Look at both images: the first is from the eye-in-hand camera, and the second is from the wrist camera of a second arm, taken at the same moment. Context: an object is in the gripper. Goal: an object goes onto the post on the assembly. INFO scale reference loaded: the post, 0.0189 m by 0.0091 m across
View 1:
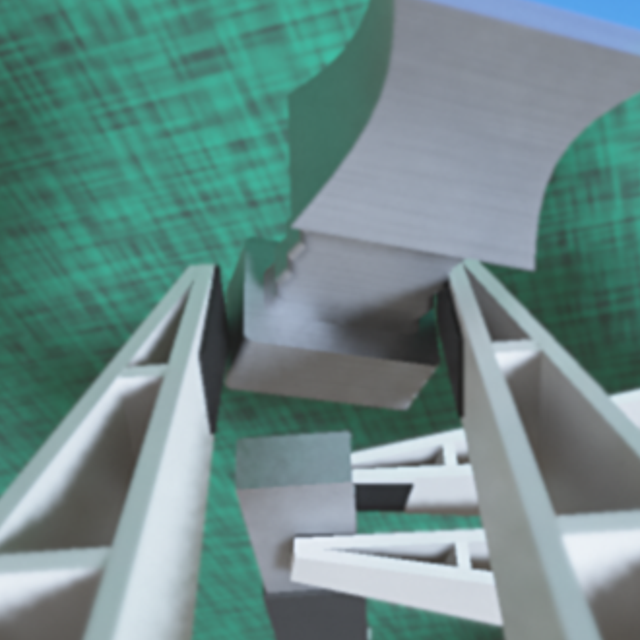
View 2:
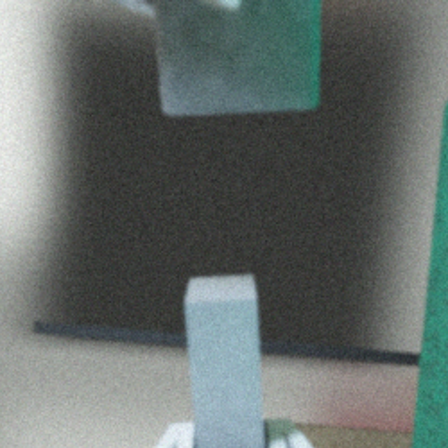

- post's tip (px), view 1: (293,460)
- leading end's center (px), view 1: (316,348)
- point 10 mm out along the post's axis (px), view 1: (288,431)
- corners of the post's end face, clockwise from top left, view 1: (236,439), (349,431), (352,481), (235,489)
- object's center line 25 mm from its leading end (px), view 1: (375,240)
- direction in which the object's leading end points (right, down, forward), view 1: [-0.33, 0.60, 0.73]
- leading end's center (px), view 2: (237,72)
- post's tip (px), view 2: (221,287)
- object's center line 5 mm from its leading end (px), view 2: (235,29)
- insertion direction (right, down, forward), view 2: [0.05, 0.94, 0.33]
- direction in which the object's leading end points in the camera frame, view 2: [0.03, 0.77, 0.64]
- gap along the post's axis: 27 mm
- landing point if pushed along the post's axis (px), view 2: (250,293)
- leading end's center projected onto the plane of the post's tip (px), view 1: (326,436)
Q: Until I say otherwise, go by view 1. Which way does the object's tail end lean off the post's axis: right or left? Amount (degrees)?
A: 21° right
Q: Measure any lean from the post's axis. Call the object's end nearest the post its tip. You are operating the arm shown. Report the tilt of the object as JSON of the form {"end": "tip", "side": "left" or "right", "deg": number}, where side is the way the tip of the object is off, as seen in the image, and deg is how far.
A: {"end": "tip", "side": "left", "deg": 21}
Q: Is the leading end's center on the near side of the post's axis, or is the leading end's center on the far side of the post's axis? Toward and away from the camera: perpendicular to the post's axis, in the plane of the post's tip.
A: far side
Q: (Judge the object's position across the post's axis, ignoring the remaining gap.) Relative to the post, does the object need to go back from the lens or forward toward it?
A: Forward toward the lens, 3 mm.
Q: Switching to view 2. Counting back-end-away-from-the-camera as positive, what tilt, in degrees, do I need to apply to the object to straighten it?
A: 21 degrees
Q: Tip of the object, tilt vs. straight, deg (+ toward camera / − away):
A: -21°
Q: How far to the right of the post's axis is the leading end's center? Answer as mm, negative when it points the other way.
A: 4
